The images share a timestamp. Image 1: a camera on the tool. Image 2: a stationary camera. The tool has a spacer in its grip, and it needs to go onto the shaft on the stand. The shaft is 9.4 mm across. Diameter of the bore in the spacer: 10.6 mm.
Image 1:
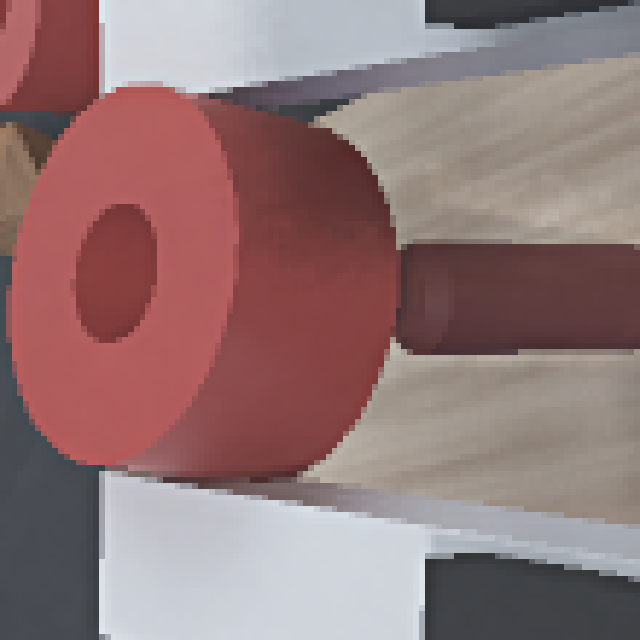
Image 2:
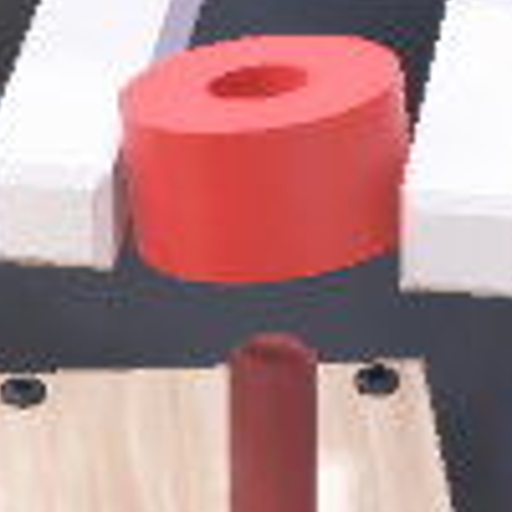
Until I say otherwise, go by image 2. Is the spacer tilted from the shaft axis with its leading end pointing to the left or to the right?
Right
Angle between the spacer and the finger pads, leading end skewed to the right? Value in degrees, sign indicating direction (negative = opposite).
8
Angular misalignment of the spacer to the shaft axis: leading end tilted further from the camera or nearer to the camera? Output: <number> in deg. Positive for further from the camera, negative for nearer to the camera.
-7
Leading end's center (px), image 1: x=276, y=302
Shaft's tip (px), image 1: x=402, y=298
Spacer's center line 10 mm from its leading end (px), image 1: x=178, y=284
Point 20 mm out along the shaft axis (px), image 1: x=200, y=298
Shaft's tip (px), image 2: x=273, y=347
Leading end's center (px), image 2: x=277, y=232
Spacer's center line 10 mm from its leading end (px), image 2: x=265, y=139
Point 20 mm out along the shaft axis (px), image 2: x=274, y=173
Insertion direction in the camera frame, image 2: [-0.03, 0.86, 0.50]
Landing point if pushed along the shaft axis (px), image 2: x=276, y=346
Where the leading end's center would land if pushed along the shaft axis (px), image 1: x=405, y=302
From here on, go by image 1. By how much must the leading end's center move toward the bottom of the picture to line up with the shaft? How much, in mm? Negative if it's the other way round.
-0.3
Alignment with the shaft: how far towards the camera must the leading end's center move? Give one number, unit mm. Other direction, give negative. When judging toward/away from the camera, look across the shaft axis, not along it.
-0.4
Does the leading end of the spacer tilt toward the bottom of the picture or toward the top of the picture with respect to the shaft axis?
Down
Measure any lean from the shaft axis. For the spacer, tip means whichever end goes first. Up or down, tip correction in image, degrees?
Up 8°
